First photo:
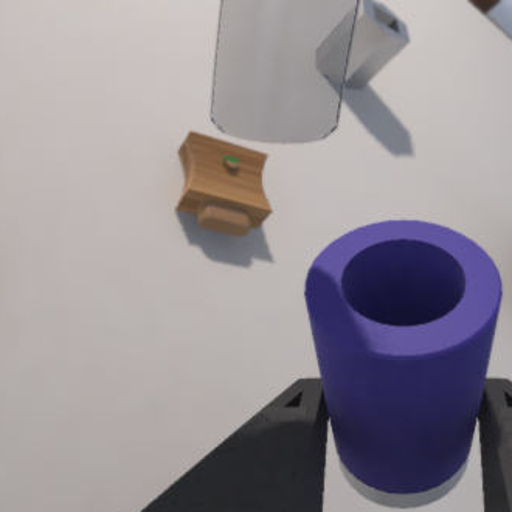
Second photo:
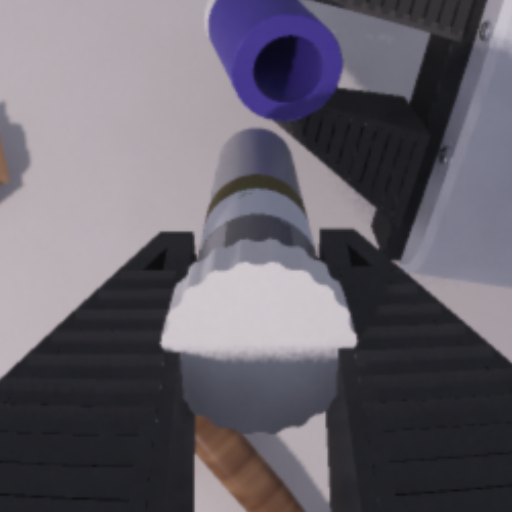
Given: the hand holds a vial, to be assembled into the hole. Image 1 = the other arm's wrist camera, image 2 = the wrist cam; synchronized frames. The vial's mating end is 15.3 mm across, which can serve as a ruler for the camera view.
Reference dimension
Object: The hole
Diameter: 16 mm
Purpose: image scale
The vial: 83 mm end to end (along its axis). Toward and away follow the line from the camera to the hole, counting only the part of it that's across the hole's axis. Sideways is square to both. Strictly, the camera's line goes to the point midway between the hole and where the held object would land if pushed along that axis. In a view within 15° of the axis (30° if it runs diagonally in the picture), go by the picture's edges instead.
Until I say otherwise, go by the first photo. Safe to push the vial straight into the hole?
No. Swing the vial's rear end 13° left and 12° towards the camera, pivoting on its tip. Shift the vial 14.1 mm right and 10.1 mm towards the camera. Then push it straight in.
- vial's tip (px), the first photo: x=273, y=126
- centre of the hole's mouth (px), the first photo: x=403, y=279
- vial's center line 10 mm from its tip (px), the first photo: x=283, y=45
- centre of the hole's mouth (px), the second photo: x=288, y=69
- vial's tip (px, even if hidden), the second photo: x=255, y=163
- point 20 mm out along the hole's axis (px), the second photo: x=312, y=102
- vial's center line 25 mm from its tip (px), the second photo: x=256, y=195
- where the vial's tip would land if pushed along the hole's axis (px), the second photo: x=239, y=128
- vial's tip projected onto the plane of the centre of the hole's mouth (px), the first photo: x=292, y=240
